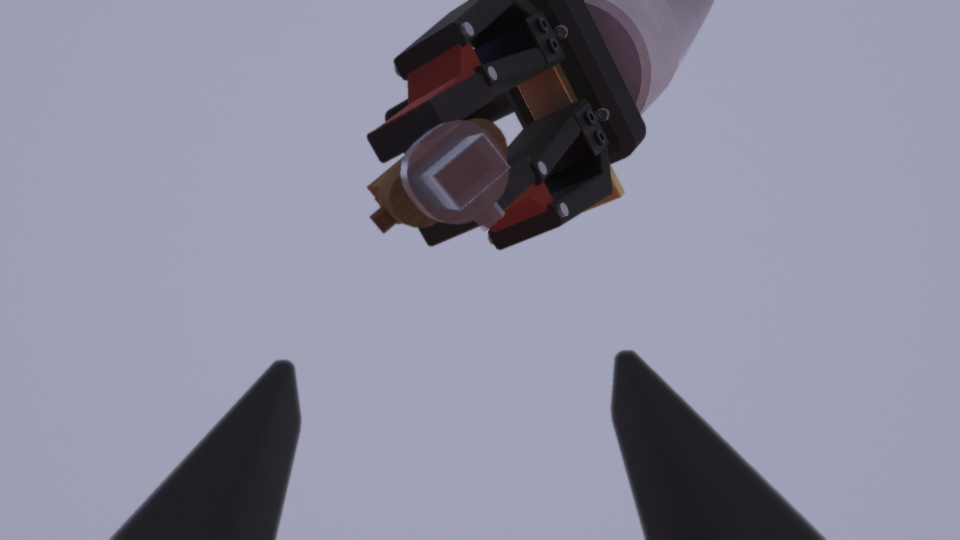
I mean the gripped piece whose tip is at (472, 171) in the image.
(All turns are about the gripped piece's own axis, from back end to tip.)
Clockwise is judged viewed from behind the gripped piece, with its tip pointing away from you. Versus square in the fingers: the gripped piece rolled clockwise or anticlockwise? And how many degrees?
10° clockwise
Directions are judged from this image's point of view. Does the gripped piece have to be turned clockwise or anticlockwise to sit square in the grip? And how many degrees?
10° clockwise
